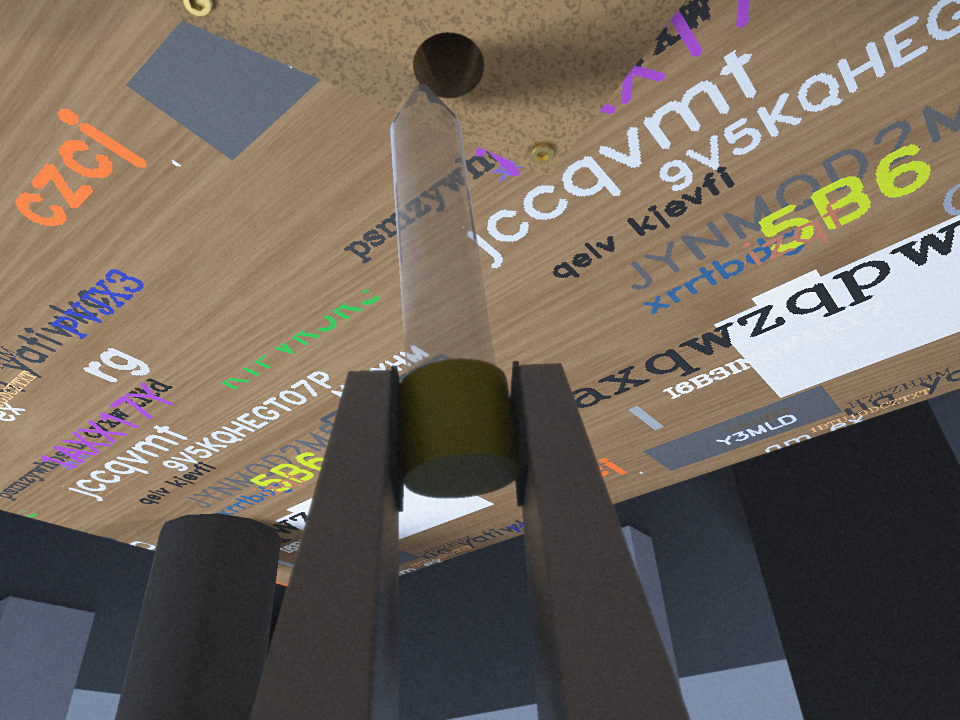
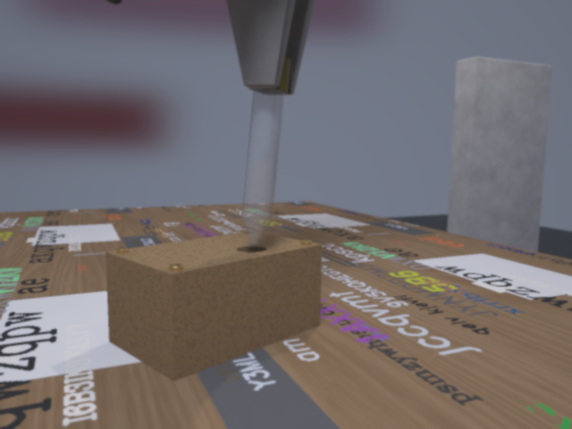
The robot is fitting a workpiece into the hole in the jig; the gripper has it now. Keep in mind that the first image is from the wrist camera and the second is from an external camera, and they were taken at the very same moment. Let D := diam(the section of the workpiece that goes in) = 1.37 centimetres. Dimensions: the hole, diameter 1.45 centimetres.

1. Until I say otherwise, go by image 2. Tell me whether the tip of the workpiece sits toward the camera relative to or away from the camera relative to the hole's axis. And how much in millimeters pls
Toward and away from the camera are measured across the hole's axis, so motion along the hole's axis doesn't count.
6 mm toward
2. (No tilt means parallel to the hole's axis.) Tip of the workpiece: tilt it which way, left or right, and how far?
5° to the right
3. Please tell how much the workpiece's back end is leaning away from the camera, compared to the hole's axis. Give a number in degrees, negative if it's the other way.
2
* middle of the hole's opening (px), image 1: (448, 66)
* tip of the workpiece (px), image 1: (421, 91)
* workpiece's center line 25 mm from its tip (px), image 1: (430, 178)
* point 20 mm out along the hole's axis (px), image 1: (450, 127)
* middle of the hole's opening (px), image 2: (251, 249)
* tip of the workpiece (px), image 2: (254, 245)
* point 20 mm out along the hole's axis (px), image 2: (251, 206)
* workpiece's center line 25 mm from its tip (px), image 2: (259, 190)
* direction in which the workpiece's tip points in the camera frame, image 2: [-0.10, 0.99, 0.08]
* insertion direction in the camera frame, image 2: [-0.01, 0.99, 0.13]
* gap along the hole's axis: 3 mm
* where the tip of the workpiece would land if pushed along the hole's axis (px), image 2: (254, 252)
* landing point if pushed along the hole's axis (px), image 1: (421, 81)
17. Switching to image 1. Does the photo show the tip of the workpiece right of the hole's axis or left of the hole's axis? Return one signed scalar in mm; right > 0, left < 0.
-6
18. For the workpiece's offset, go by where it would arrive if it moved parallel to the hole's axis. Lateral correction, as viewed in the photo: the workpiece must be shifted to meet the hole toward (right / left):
Right
